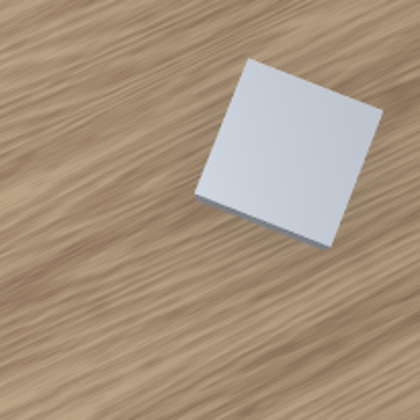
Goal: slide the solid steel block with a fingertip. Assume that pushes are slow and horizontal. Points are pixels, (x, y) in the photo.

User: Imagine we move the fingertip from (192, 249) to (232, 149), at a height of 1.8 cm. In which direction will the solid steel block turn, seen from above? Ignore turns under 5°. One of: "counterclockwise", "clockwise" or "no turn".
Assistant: clockwise
